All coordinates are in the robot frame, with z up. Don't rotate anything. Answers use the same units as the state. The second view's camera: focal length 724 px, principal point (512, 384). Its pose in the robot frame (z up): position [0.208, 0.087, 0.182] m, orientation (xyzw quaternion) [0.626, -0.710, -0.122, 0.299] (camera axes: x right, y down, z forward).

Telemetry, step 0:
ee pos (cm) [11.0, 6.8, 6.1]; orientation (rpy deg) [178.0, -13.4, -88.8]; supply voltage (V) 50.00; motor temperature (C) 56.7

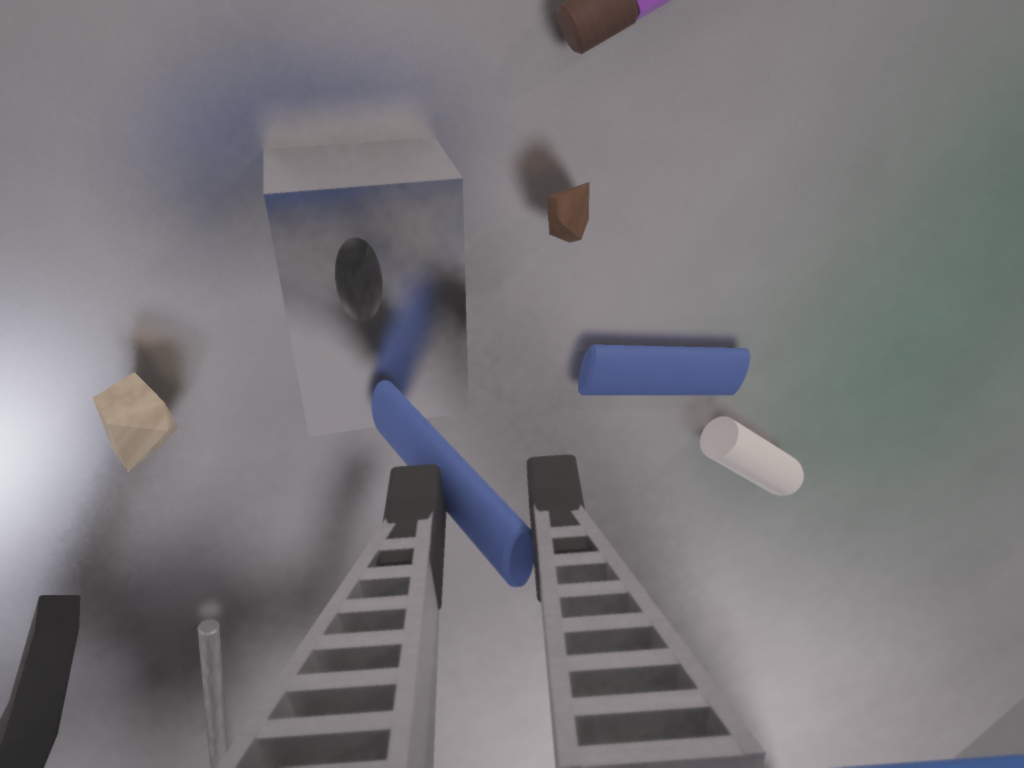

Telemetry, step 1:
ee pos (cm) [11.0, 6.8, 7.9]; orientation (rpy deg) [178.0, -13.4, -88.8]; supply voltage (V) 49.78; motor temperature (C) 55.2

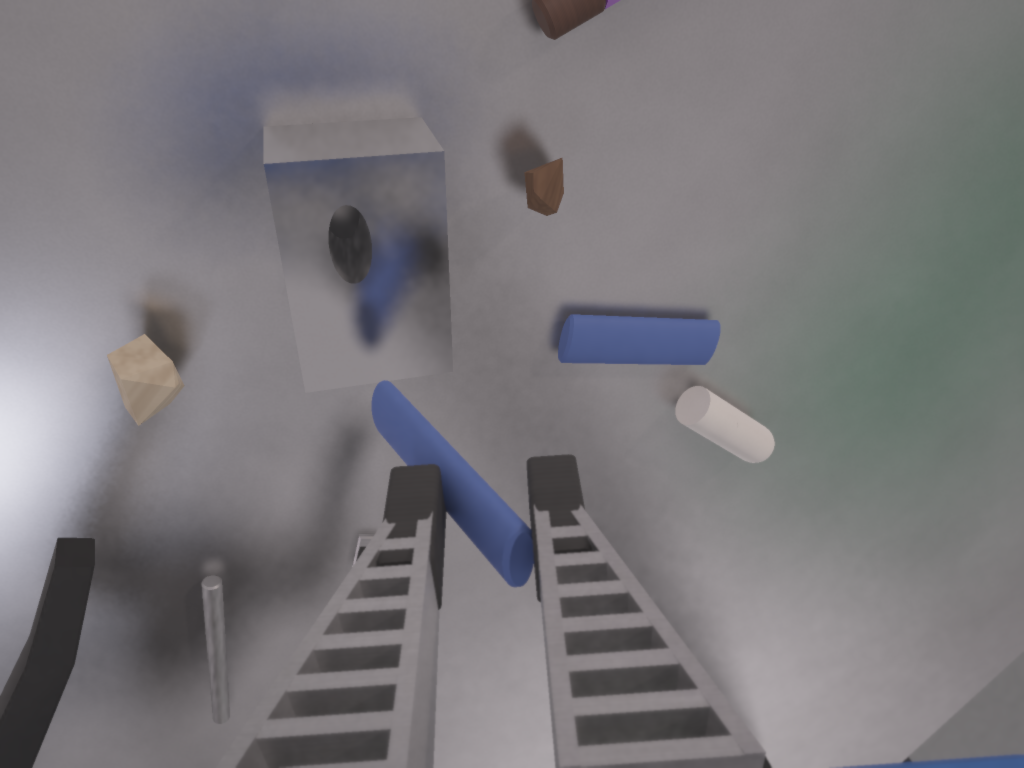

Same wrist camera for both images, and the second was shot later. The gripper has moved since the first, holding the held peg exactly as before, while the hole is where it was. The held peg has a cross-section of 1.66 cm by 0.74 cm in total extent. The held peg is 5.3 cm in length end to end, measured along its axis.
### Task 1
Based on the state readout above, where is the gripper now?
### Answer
[11.0, 6.8, 7.9]
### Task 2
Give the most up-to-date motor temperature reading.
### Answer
55.2 C
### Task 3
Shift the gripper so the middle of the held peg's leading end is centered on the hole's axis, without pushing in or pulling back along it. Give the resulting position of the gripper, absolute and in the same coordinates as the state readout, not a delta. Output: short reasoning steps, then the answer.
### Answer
Now at [11.0, 6.8, 7.9]
Move by [3.2, 0.1, 0.0]
x: 11.0 + 3.2 = 14.2
y: 6.8 + 0.1 = 6.9
z: 7.9 + 0.0 = 7.9
=> [14.2, 6.9, 7.9]
